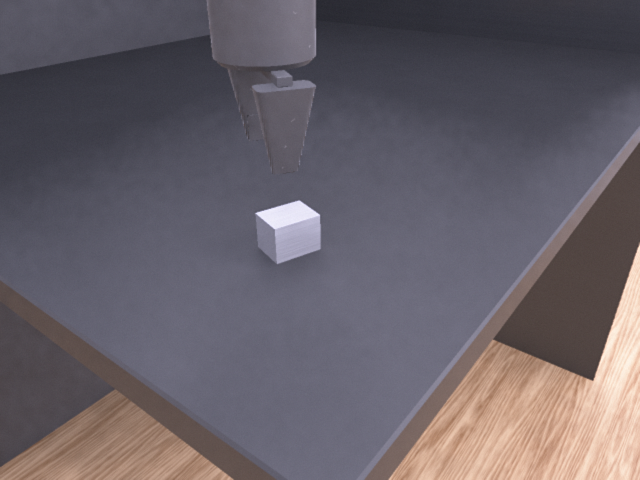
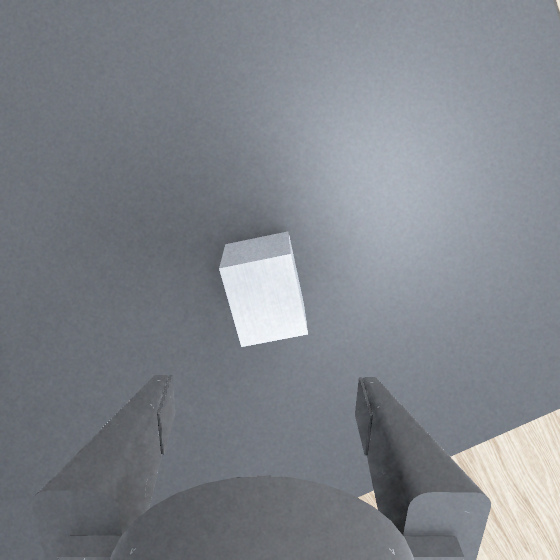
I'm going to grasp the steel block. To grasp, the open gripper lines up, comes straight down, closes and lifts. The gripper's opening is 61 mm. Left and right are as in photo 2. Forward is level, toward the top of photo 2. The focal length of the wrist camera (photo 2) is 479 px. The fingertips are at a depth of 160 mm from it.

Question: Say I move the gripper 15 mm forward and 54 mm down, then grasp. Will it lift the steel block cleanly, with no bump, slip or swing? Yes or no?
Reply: Yes

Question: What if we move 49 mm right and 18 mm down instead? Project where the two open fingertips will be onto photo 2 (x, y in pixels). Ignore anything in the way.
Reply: (316, 362) and (479, 363)

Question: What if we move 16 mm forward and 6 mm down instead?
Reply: (173, 343) and (356, 345)

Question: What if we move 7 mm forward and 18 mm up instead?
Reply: (160, 412) and (367, 414)

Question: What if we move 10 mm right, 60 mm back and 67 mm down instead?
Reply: (228, 408) and (347, 409)

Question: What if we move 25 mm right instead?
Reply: (250, 393) and (432, 395)

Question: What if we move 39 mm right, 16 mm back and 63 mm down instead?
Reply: (286, 338) and (415, 340)

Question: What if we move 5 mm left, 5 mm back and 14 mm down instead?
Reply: (169, 381) and (336, 382)
